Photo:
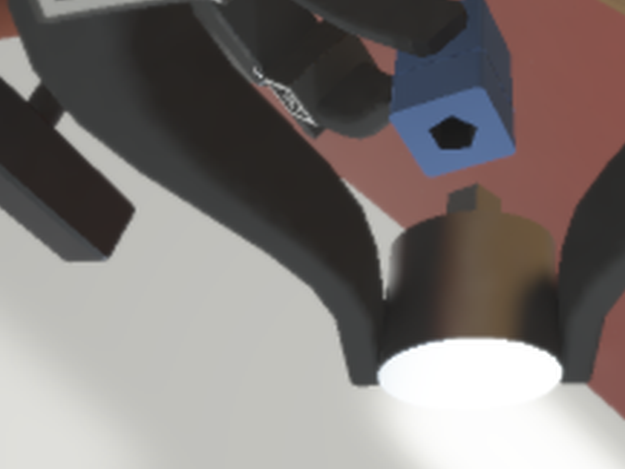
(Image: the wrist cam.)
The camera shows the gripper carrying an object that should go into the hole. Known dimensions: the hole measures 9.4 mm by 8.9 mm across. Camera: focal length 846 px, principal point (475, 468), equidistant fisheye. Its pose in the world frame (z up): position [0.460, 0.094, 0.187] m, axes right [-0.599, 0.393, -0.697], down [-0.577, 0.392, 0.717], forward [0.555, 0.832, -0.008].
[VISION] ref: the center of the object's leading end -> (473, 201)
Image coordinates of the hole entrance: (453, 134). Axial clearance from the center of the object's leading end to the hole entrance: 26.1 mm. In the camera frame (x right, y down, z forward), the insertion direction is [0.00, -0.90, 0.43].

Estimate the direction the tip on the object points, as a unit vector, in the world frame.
[0.75, 0.00, -0.67]
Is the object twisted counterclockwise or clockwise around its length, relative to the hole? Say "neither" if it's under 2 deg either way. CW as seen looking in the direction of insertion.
clockwise
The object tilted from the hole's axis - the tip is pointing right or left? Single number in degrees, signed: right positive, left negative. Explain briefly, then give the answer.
Tip at (473, 201)
30 mm back along its center line: (469, 355)
If it were straight, that would be at (473, 355)
The difference has a component of 4.2 px left
At about 7.05 px/mm, that's 4.2 / 7.05 = 0.6 mm
Its back end leans asin(0.6 / 30) = 1° that way, so its tip points right
Answer: 1
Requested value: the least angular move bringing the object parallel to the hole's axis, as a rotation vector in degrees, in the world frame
[0, -1, 0]
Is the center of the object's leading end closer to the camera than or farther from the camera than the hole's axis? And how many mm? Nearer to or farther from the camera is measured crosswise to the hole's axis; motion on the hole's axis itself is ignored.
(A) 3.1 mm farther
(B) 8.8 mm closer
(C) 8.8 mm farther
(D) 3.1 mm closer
B
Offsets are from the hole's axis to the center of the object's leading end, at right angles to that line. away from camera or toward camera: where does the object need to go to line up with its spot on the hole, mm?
away from camera, 8.8 mm
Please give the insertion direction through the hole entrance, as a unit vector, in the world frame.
[0.76, 0.00, -0.65]
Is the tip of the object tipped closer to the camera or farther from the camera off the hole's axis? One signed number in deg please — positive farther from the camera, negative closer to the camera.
0
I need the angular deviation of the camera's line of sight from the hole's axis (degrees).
42 deg
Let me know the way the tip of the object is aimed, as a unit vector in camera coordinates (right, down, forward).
[0.02, -0.91, 0.42]
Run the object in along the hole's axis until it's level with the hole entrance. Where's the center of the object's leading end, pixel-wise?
(473, 99)
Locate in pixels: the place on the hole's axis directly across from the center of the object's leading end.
(451, 236)
